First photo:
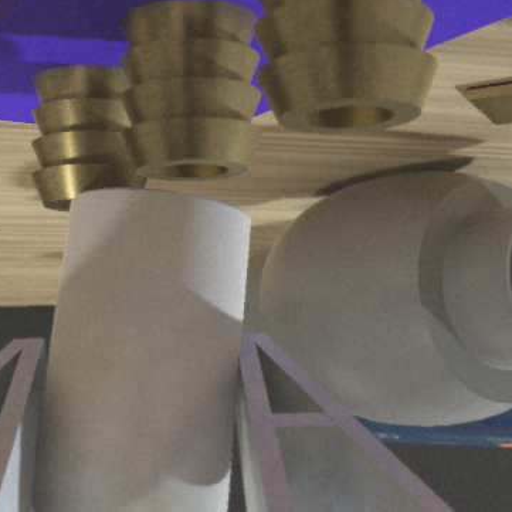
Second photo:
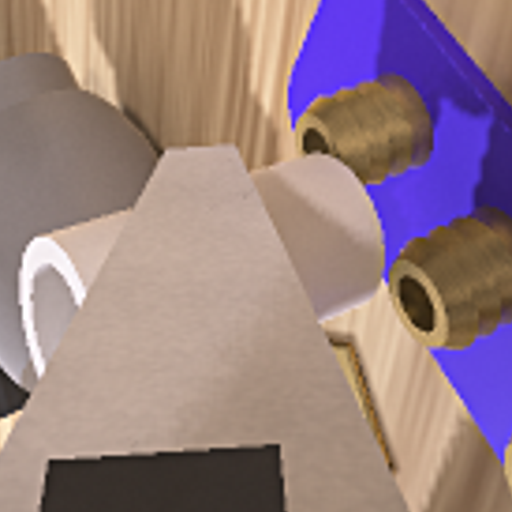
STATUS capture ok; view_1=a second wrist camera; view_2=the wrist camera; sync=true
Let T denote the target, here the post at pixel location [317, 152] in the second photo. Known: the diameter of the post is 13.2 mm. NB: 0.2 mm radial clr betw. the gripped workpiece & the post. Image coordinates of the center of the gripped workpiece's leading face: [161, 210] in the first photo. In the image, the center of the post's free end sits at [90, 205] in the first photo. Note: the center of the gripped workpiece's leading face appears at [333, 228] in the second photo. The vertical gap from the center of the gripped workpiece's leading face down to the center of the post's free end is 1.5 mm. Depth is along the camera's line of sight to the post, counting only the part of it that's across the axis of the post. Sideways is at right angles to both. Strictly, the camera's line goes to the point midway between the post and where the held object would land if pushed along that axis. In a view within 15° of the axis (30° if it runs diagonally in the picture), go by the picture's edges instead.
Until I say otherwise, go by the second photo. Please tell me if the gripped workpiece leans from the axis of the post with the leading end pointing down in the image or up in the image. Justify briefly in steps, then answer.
Leading end at [333, 228]
30 mm back along its center line: [129, 303]
If it were straight, that would be at [121, 322]
The difference has a component of 15.9 px up in the image
At about 9.64 px/mm, that's 15.9 / 9.64 = 1.6 mm
Its tail end leans asin(1.6 / 30) = 3° that way, so its leading end points down in the image
So: down
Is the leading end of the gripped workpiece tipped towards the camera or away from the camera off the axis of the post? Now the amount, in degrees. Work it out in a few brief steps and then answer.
If it were straight, the gripped workpiece would be seen about 61° from end-on
It's seen about 53° from end-on
Its tail end leans 61 - 53 = 8° towards the camera, so its leading end points away from the camera
So: 8° away
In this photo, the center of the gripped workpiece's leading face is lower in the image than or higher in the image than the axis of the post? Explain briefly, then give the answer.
Leading end at [333, 228], post at [317, 152]
Gap along the axis ≈ 1.5 mm
Pushed straight on, it lands at [342, 224]
Its miss has a component of 75.9 px down in the image
Scale that way ≈ 8.18 px/mm
Offset = 75.9 / 8.18 = 9.3 mm
So: lower
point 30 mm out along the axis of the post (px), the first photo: [90, 494]
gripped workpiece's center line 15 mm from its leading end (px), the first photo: [144, 356]
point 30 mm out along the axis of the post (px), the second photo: [108, 234]
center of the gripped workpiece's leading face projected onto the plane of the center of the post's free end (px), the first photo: [161, 196]
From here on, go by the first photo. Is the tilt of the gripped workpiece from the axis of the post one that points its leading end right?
yes
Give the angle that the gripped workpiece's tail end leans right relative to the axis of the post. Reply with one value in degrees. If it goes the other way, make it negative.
-7
